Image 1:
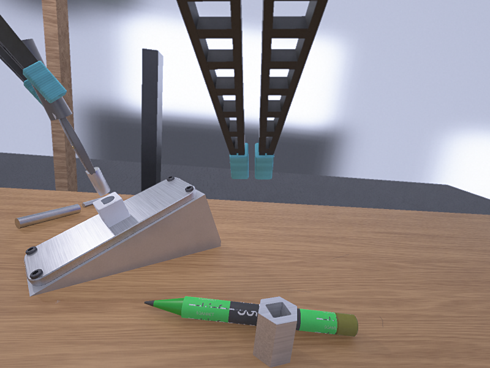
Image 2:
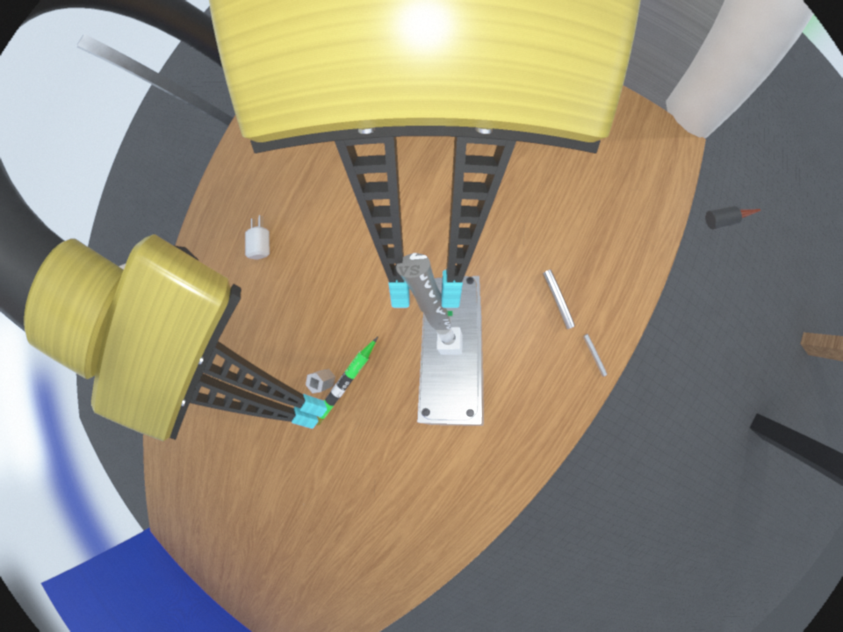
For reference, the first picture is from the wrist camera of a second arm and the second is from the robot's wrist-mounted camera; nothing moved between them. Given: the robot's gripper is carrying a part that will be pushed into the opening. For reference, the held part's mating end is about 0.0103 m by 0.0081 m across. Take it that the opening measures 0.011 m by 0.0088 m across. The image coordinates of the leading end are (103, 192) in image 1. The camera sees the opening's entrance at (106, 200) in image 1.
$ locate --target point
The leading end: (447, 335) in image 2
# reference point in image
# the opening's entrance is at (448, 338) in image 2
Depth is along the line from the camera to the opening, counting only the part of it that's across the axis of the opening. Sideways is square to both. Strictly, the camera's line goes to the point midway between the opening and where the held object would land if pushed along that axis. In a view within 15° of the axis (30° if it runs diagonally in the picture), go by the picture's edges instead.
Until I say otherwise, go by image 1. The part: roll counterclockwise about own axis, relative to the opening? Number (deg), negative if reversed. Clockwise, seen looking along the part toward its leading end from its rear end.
0.0
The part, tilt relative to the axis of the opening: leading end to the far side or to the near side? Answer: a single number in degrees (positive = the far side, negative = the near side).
-0.4
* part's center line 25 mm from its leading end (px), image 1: (85, 160)
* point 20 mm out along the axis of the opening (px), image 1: (93, 175)
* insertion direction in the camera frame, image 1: [0.21, 0.84, 0.49]
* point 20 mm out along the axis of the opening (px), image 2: (443, 328)
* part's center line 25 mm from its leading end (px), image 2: (441, 323)
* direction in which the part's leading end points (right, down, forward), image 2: [0.23, 0.38, 0.90]
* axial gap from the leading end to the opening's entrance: 6.3 mm
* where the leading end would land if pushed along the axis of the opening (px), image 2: (448, 338)
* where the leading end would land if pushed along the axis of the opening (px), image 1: (107, 200)
